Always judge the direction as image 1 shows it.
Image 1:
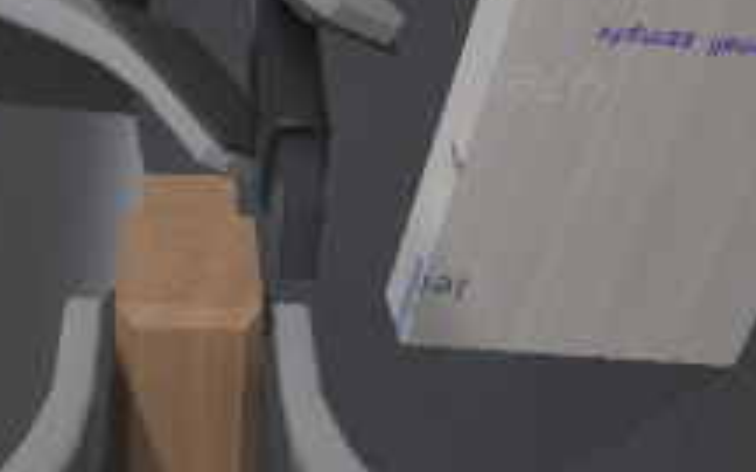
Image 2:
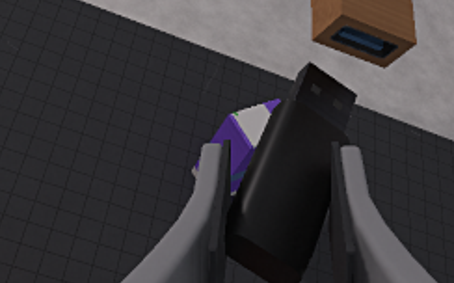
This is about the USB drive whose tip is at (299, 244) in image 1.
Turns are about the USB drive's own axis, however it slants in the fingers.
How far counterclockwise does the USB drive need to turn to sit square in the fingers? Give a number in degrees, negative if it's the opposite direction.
-31
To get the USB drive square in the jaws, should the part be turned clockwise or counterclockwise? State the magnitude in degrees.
Clockwise, 31 degrees
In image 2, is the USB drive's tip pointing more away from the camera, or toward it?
Away
